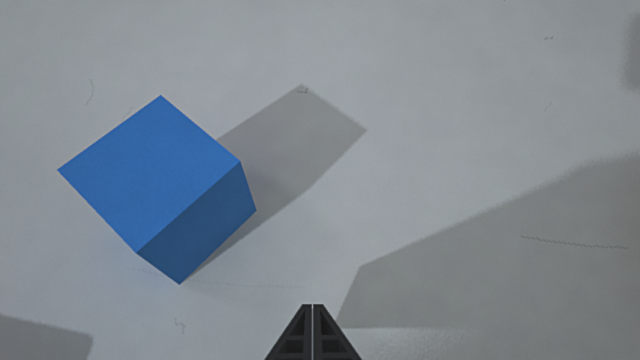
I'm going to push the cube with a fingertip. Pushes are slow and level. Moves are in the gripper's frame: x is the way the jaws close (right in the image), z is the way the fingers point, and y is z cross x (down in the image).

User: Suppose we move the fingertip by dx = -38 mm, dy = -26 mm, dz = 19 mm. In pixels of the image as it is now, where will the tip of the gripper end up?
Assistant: [194, 222]

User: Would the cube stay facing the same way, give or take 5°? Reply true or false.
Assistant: true

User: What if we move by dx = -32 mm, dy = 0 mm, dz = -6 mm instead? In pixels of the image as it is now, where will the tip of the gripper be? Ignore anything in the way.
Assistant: [192, 341]
